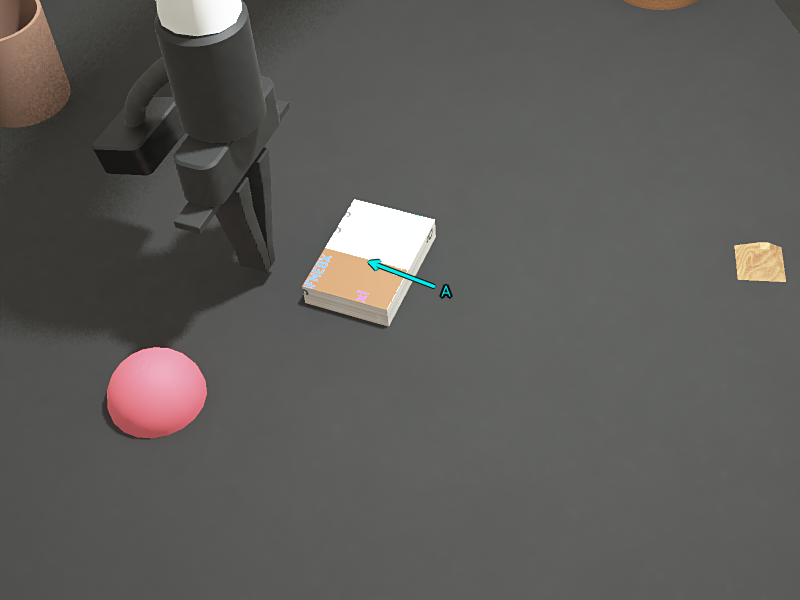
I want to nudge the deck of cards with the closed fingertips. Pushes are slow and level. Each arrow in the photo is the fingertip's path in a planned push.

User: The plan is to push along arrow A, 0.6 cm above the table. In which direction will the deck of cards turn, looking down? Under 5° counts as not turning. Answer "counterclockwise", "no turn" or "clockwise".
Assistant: no turn
